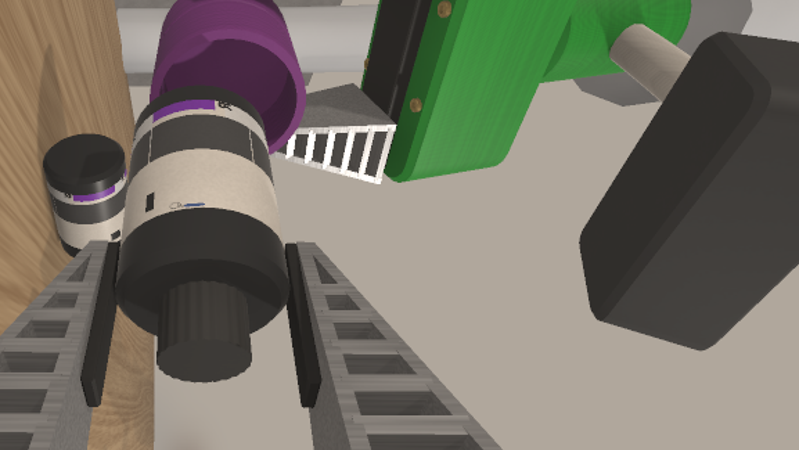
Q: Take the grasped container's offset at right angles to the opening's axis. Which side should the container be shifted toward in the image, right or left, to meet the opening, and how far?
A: Right, 8.0 mm
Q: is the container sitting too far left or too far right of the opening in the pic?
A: too far left
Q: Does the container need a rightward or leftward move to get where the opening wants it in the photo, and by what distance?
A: Rightward, 8.0 mm
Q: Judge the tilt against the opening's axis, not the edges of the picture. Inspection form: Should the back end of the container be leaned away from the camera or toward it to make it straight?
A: The back end should be leaned 7° toward the camera.
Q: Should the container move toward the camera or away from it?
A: toward
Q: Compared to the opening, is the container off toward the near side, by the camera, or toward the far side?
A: Toward the far side, 5.3 mm.
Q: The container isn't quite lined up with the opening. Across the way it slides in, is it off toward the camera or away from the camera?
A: away
